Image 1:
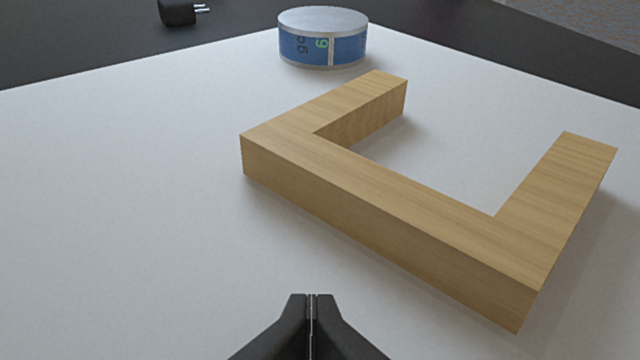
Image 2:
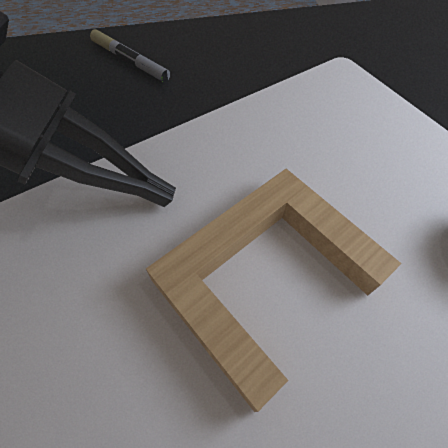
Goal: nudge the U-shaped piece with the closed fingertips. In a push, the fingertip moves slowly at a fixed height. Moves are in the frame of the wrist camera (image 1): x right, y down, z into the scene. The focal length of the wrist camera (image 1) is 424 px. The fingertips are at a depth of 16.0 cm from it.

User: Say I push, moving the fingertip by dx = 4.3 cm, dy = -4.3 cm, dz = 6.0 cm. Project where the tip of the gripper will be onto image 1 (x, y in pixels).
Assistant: (397, 196)

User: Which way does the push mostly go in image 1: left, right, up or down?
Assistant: up

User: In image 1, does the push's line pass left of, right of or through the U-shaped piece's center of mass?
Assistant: Through it

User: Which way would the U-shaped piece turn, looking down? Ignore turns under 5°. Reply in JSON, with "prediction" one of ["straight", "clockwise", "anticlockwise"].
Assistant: {"prediction": "straight"}

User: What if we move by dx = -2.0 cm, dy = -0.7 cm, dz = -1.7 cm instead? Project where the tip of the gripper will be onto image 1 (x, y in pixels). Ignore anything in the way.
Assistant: (251, 312)

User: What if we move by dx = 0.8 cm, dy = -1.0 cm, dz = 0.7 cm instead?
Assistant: (332, 286)

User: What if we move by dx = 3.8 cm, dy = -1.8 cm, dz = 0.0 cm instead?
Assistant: (413, 269)

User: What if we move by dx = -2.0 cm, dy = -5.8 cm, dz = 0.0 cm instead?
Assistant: (257, 163)
